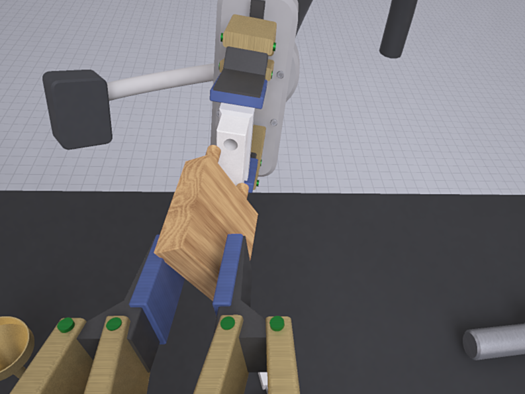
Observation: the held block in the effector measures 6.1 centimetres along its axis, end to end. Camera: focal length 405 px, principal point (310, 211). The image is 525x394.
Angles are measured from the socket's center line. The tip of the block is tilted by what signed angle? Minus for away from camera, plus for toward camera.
+6°
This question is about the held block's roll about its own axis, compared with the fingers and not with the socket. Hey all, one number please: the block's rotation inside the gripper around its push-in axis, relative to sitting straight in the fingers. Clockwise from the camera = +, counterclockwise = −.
-21°
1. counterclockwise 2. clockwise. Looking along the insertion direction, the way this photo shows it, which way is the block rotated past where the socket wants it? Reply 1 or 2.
1
